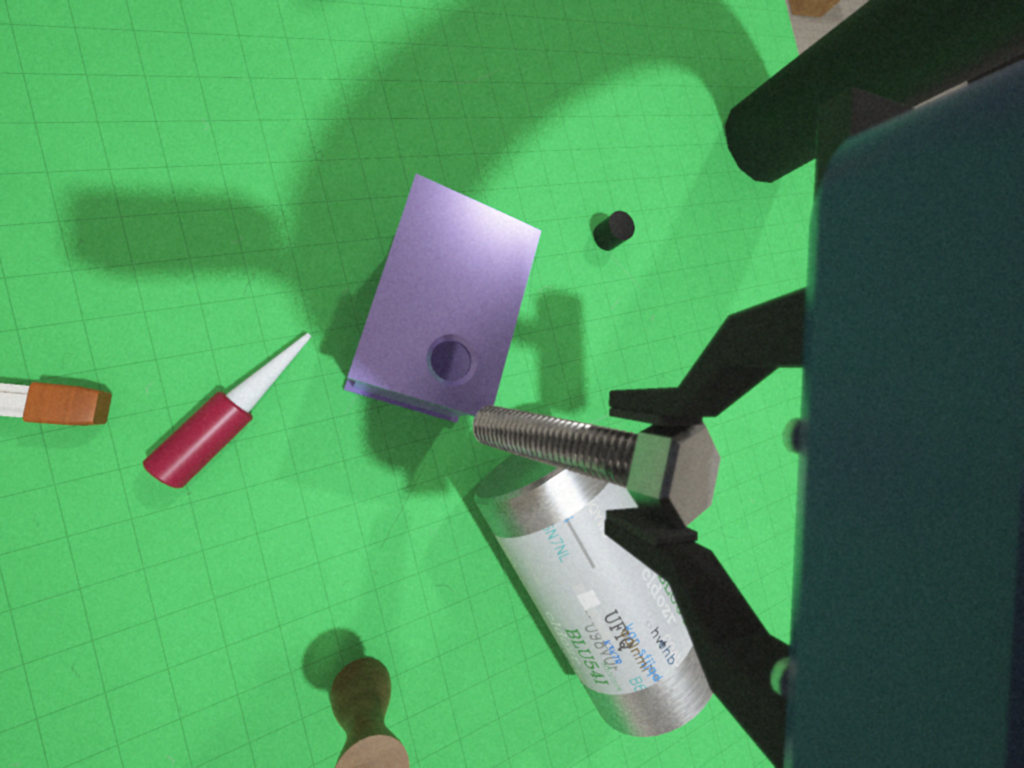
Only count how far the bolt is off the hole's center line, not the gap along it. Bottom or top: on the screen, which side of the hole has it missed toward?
bottom

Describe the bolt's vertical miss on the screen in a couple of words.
Too far down

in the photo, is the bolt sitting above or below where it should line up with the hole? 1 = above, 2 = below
2

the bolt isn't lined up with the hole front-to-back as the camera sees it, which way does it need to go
forward, toward the camera

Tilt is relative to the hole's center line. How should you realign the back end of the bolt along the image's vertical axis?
Tilt it up

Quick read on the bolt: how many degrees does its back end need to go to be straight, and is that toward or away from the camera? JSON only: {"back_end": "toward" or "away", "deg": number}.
{"back_end": "toward", "deg": 16}

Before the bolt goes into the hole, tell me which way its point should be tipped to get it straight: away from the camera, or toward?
Away

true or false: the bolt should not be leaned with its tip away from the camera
false
